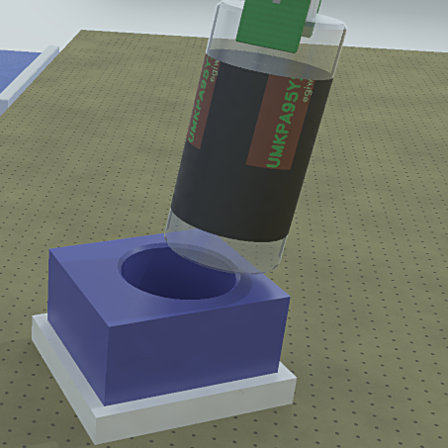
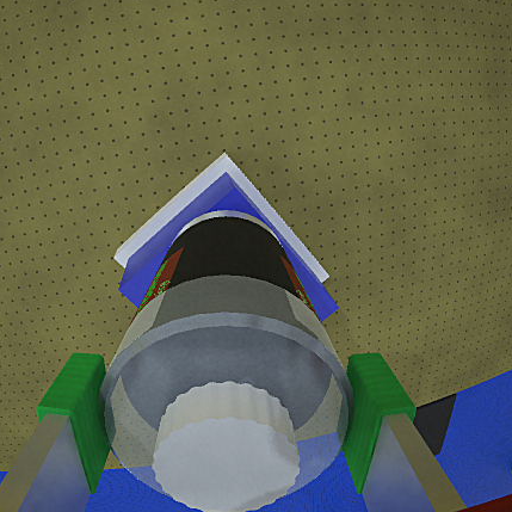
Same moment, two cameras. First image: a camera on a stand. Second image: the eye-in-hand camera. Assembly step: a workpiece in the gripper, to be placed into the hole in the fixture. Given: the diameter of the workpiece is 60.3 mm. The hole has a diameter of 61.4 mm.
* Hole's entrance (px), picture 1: (178, 269)
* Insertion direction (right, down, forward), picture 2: [-0.10, -0.34, 0.93]
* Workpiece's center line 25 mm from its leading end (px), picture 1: (232, 206)
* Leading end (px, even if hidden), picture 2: (226, 268)
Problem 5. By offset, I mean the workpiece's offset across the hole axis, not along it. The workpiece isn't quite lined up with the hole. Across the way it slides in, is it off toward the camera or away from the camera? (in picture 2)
toward
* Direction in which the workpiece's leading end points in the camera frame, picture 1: [-0.15, 0.91, 0.38]
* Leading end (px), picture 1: (220, 250)
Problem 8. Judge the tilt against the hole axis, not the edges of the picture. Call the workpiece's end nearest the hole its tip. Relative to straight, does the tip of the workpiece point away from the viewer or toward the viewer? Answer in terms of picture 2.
away
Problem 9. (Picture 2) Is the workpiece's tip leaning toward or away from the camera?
It's leaning away from the camera.
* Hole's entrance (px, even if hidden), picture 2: (224, 290)
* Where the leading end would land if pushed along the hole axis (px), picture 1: (217, 276)
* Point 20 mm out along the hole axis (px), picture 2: (228, 308)
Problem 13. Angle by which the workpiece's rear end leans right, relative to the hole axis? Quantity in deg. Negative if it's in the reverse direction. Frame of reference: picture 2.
-4
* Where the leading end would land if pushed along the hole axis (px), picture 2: (223, 256)
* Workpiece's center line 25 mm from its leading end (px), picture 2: (226, 285)
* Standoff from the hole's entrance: 15.4 mm
